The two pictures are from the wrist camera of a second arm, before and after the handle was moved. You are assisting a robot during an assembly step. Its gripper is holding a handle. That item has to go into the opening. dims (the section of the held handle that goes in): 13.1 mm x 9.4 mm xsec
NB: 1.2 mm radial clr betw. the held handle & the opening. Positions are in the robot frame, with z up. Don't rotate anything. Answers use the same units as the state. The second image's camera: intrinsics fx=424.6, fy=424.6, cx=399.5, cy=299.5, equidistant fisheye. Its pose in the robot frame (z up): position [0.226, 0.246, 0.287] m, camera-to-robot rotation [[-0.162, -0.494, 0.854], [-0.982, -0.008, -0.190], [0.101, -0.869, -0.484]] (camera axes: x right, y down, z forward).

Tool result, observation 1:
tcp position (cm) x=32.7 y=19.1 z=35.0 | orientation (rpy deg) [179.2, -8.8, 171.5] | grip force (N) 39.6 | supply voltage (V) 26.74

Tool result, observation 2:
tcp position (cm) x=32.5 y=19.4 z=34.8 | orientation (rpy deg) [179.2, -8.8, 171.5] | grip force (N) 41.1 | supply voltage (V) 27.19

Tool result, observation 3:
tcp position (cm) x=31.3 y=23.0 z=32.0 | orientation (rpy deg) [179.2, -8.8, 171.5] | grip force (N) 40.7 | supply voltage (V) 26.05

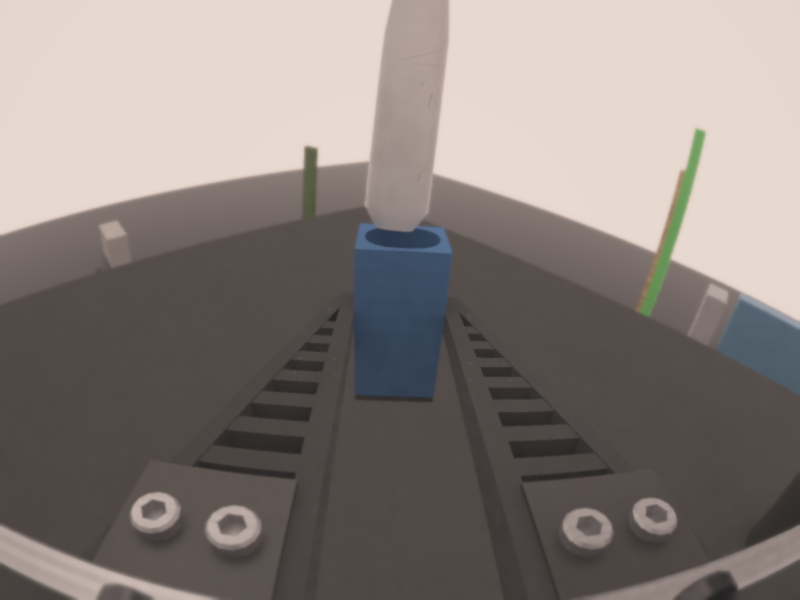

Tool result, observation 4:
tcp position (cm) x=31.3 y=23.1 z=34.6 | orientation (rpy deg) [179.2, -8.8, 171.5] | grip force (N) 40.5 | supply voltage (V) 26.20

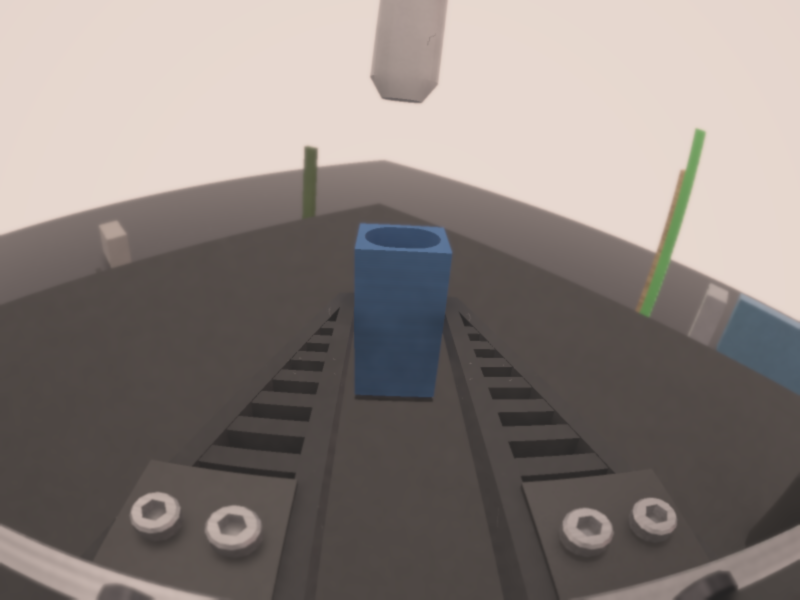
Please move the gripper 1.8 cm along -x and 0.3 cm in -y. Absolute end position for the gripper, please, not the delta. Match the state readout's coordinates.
x=29.5 y=22.8 z=34.6

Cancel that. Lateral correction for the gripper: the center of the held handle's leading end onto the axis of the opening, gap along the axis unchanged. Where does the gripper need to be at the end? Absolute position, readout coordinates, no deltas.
x=31.0 y=23.0 z=34.6
